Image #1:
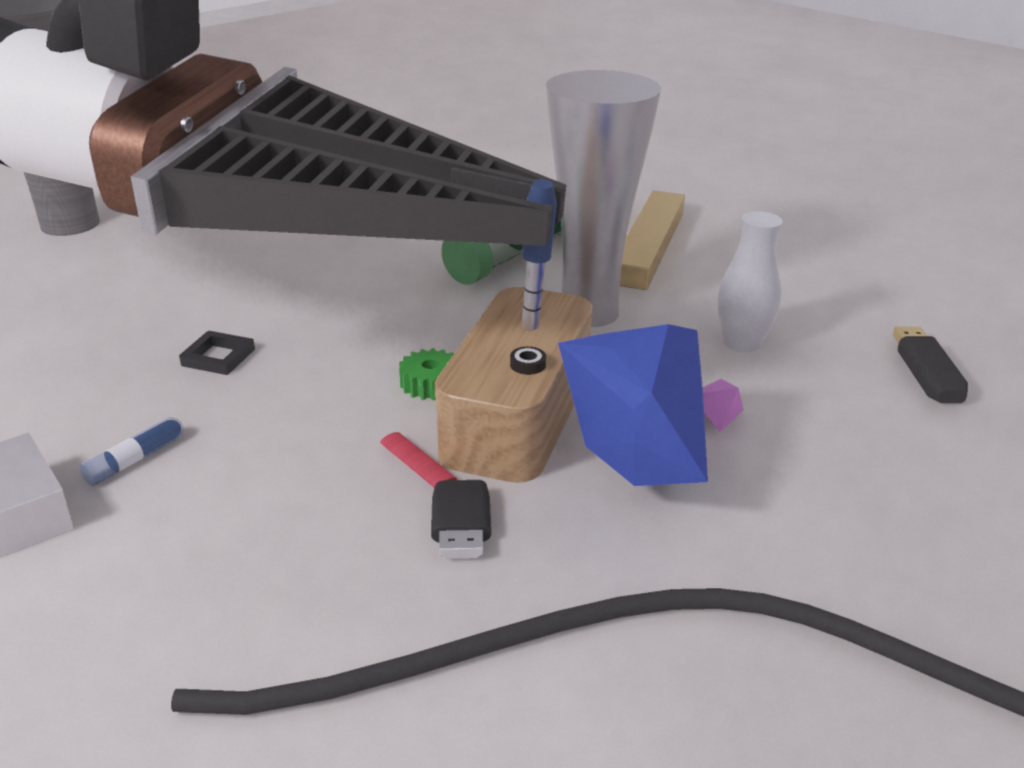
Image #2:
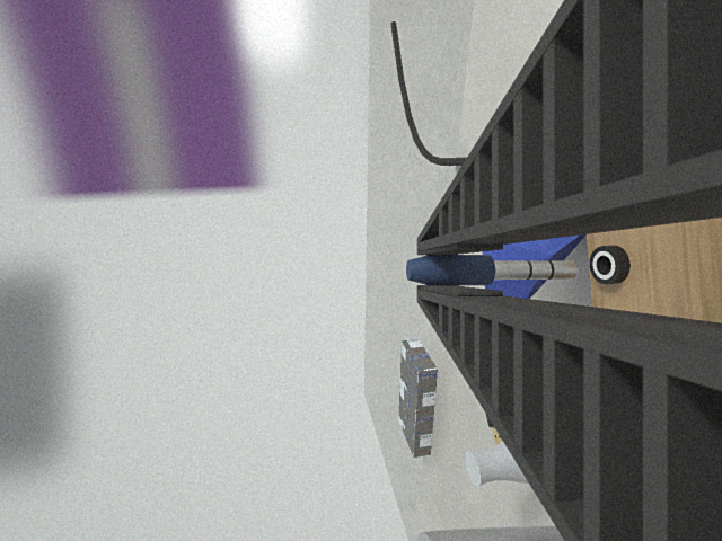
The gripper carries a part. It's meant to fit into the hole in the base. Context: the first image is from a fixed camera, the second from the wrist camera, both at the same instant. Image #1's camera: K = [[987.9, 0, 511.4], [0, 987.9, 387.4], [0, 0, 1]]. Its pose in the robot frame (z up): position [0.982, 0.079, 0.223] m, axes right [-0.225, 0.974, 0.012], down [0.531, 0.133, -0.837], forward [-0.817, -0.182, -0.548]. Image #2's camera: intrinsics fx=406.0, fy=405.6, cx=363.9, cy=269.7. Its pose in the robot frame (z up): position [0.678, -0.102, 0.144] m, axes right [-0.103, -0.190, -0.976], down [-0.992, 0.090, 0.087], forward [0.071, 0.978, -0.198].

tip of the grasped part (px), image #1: (530, 327)
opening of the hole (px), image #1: (528, 355)
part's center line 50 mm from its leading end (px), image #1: (541, 202)
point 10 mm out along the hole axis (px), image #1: (528, 331)
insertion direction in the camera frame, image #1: [-0.01, 0.84, 0.55]
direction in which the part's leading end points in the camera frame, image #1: [-0.06, 0.77, 0.63]
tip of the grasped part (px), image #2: (573, 270)
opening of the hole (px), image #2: (603, 265)
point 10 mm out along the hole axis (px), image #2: (578, 267)
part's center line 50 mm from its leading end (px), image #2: (429, 270)
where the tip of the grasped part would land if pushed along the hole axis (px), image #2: (603, 267)
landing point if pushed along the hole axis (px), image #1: (529, 354)
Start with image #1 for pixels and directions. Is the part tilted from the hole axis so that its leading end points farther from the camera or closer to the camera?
farther
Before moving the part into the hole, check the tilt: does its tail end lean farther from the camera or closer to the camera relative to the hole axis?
closer
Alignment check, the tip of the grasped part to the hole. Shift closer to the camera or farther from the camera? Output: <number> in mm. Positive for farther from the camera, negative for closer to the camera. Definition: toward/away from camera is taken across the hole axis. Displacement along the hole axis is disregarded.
-1
